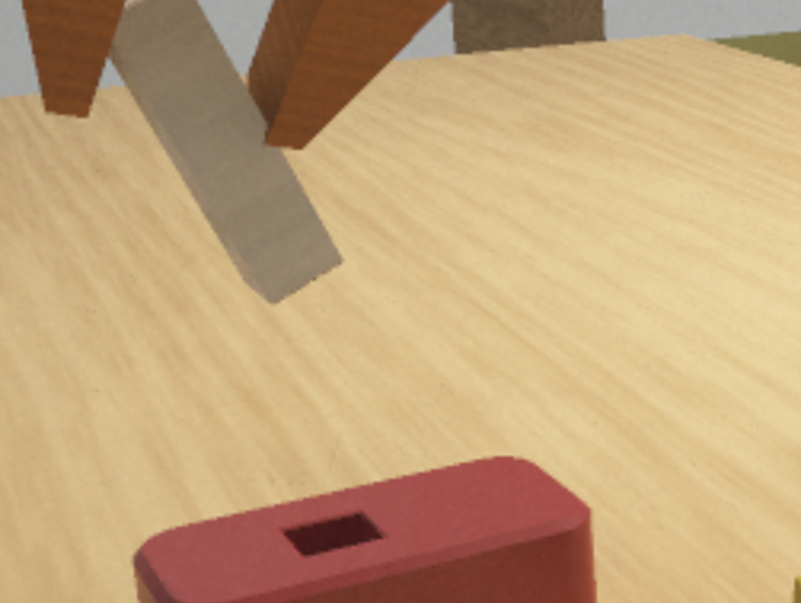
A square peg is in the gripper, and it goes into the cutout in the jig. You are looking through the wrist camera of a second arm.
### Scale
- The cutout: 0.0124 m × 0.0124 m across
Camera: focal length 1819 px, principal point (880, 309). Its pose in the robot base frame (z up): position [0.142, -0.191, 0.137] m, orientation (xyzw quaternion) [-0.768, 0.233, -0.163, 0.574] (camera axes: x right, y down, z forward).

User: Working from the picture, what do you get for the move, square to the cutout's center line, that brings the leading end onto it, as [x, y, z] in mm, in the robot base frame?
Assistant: [1.4, 0.4, 0.0]
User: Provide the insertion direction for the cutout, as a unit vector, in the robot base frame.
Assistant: [0.00, 0.00, -1.00]
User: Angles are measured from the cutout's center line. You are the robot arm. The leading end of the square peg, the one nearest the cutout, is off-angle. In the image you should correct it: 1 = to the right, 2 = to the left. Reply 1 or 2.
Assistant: 2
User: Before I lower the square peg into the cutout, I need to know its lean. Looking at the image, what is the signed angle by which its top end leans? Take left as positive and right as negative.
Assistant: 21°
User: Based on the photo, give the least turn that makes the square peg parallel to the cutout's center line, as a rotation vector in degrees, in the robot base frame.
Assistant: [-4, 23, 0]
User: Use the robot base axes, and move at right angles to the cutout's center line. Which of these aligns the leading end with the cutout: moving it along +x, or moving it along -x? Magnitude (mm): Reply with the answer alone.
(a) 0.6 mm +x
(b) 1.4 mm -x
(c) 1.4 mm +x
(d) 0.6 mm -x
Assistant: c
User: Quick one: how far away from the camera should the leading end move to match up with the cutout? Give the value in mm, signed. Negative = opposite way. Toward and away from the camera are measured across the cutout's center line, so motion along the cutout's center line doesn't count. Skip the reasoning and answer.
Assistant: 0.7
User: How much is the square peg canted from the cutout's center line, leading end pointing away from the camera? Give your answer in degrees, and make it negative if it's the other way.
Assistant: 10
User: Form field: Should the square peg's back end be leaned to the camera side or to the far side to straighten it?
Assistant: The back end should be leaned 10° to the far side.
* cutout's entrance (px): (333, 532)
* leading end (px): (295, 274)
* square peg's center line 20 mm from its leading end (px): (228, 160)
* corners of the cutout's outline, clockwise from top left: (281, 528), (360, 510), (385, 536), (304, 556)
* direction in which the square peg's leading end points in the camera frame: [0.31, 0.80, 0.52]
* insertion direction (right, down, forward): [0.02, 0.96, 0.29]
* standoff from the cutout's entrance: 41.8 mm
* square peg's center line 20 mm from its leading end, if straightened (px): (280, 140)
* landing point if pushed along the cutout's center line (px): (325, 535)
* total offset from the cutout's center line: 1.4 mm
